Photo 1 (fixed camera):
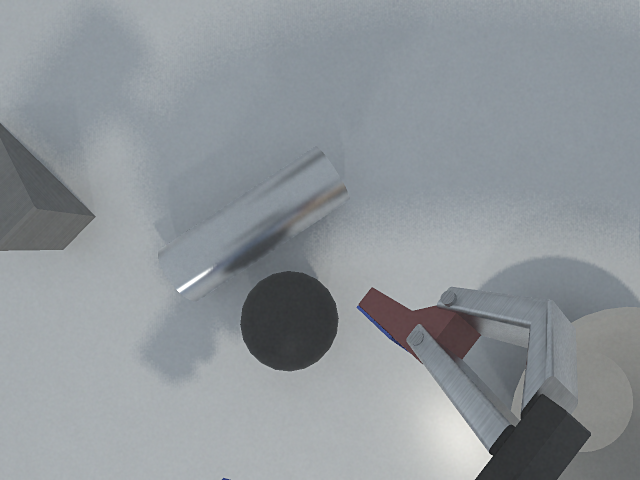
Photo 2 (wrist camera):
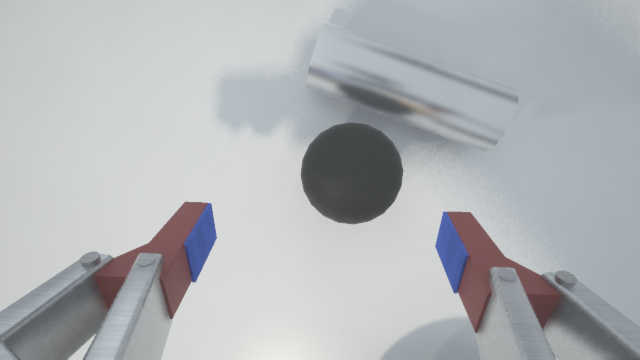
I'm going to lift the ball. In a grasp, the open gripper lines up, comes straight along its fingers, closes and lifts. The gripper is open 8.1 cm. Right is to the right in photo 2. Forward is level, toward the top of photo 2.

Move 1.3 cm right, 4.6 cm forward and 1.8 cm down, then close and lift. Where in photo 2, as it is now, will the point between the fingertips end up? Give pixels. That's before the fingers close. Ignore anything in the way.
(358, 110)

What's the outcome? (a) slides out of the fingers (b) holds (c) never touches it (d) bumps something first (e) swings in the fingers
c
